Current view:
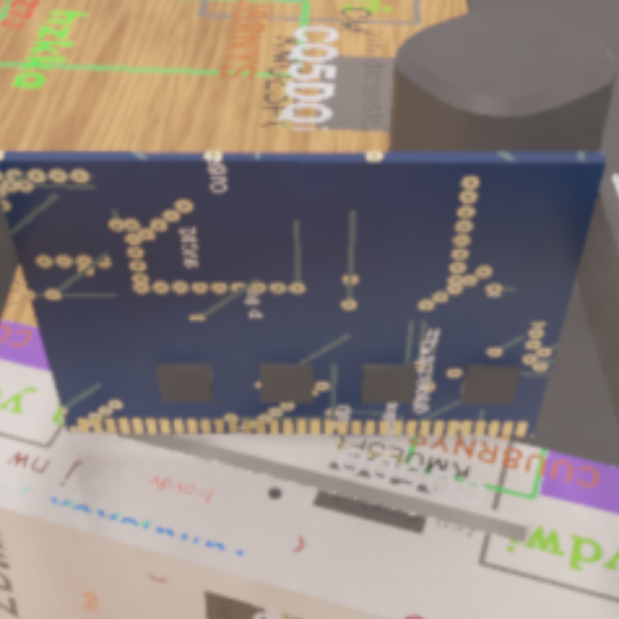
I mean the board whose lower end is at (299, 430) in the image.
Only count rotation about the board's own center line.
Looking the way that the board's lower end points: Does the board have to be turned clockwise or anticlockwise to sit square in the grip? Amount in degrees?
clockwise, 0.1°
